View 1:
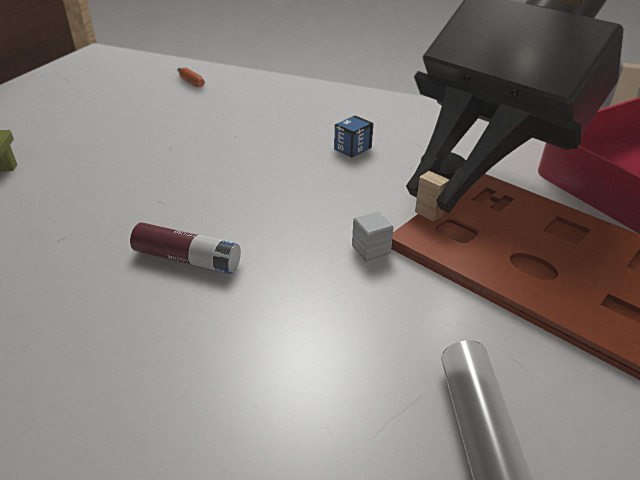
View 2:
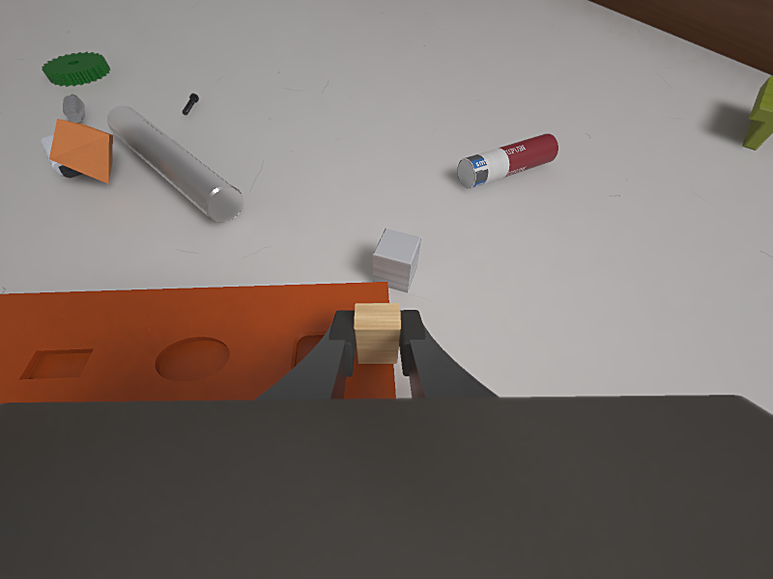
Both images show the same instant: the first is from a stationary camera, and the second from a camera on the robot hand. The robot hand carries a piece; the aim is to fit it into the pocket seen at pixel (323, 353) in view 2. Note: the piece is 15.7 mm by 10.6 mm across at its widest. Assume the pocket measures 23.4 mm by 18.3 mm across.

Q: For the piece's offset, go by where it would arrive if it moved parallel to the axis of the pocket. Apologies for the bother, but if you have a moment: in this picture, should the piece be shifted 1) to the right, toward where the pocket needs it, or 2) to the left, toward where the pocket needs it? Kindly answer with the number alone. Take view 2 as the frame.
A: 2
